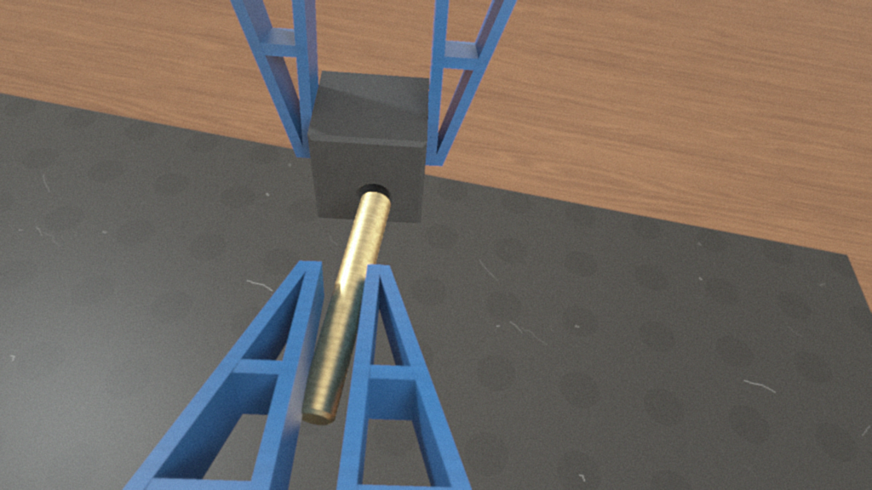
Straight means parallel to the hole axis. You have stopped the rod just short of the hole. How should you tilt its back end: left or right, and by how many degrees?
Right, 7°
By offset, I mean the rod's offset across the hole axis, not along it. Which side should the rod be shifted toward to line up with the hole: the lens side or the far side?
the far side
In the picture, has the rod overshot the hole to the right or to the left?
It has overshot to the right.
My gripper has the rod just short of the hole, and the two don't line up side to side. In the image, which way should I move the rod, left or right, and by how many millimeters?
Left, 0.7 mm
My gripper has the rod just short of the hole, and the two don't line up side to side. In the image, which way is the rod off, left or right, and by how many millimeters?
Right, 0.7 mm
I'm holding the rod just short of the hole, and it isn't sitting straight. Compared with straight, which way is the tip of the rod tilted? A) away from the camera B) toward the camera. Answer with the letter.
B
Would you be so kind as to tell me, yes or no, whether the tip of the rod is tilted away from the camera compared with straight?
No
